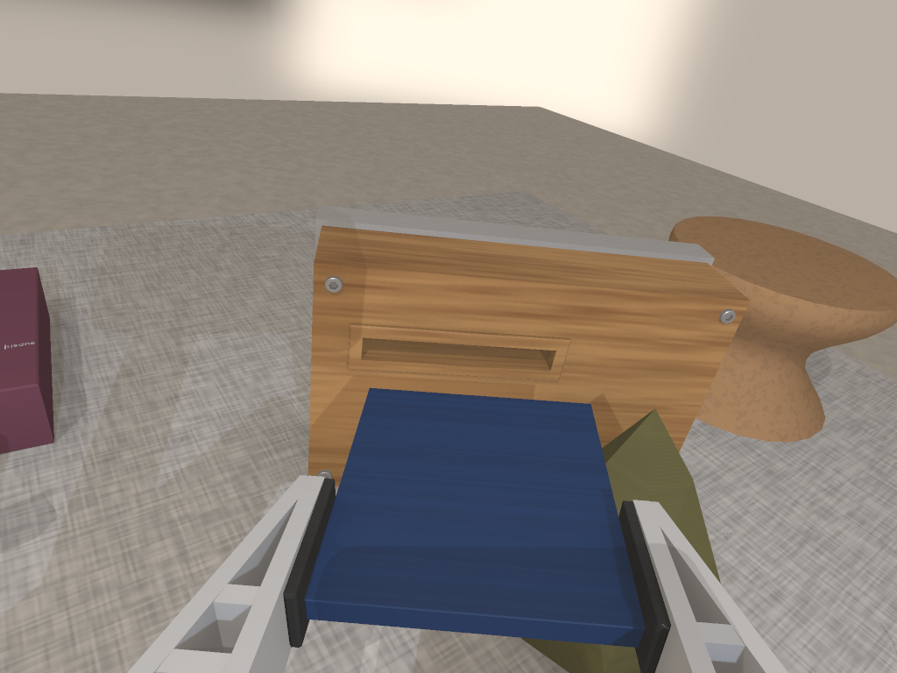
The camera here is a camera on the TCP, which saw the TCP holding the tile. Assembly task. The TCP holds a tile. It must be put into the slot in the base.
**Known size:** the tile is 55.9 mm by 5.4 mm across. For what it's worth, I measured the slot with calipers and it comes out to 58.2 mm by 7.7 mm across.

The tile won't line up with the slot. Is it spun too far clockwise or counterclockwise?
It's spun 6° too far counterclockwise.
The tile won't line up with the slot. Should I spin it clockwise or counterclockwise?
Spin it 6° clockwise.
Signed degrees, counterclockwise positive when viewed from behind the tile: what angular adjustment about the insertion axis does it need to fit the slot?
-6
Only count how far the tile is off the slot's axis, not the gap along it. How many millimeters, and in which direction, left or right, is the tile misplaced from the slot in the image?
2.0 mm, right
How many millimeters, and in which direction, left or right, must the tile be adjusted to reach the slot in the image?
2.0 mm, left
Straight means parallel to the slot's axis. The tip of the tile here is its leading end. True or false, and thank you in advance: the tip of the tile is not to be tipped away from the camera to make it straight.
True
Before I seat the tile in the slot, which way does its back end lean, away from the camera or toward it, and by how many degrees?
Toward the camera, by 4 degrees.
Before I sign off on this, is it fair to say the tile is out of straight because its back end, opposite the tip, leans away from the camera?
No
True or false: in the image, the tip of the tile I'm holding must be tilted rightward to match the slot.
False
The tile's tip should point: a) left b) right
a
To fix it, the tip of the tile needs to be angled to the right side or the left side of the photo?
It needs to be angled to the left side.
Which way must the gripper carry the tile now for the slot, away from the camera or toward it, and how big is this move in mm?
Away from the camera, 3.5 mm.
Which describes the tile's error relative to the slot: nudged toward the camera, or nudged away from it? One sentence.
It's nudged toward the camera.
